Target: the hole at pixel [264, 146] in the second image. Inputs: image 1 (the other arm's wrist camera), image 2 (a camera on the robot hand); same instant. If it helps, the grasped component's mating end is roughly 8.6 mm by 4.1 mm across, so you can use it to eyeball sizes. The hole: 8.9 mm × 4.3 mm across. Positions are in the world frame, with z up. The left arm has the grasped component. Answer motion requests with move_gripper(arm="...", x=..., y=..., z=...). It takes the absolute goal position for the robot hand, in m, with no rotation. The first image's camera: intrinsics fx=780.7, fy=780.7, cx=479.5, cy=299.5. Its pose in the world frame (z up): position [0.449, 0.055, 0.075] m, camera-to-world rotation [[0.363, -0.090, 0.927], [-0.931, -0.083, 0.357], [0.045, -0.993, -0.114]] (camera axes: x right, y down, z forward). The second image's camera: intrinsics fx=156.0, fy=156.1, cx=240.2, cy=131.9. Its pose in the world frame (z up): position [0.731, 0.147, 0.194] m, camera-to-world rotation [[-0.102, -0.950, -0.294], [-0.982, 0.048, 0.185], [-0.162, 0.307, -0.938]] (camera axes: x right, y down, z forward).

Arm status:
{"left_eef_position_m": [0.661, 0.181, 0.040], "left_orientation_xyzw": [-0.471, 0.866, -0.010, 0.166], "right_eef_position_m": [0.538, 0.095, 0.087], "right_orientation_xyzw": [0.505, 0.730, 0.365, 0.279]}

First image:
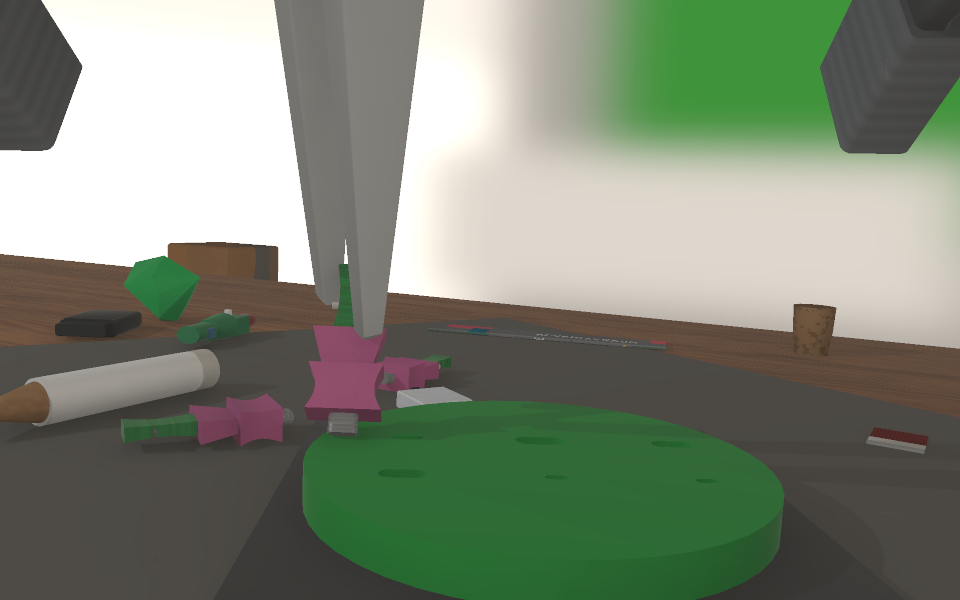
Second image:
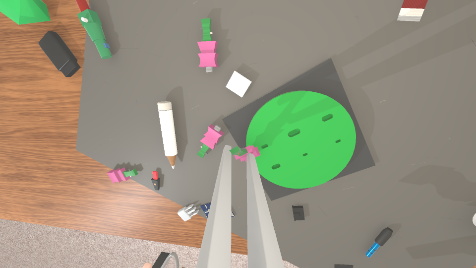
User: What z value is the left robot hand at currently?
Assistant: 0.040 m
